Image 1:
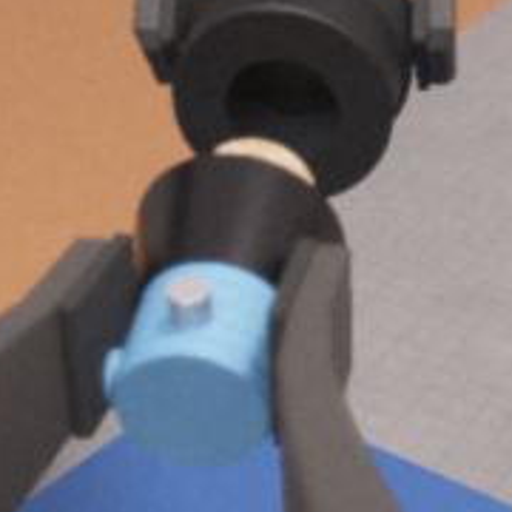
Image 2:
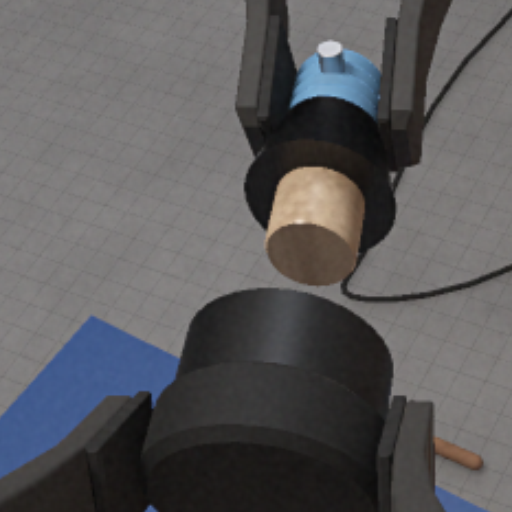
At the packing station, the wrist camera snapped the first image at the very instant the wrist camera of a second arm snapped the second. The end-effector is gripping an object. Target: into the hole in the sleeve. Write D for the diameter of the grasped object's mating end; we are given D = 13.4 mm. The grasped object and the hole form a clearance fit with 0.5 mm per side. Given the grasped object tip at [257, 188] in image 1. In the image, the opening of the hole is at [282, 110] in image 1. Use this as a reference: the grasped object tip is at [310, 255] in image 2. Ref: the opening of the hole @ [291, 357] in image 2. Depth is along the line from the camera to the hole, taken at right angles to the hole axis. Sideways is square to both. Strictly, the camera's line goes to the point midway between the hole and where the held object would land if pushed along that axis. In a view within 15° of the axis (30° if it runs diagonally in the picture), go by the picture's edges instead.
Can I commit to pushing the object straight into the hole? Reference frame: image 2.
Yes. It's lined up and straight, so slide it straight in.
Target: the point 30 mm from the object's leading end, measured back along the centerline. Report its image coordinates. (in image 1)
[208, 354]
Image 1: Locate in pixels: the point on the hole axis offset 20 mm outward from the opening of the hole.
[256, 197]
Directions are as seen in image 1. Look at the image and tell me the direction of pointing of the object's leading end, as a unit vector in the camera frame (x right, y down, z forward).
[0.02, -0.64, 0.76]
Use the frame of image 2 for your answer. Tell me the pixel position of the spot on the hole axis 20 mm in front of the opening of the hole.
[311, 251]
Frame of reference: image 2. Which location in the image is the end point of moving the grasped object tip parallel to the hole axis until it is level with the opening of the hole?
[291, 355]
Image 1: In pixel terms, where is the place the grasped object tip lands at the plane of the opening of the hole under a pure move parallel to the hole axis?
[281, 107]
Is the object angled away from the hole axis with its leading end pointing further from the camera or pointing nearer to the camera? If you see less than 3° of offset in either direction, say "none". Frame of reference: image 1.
none
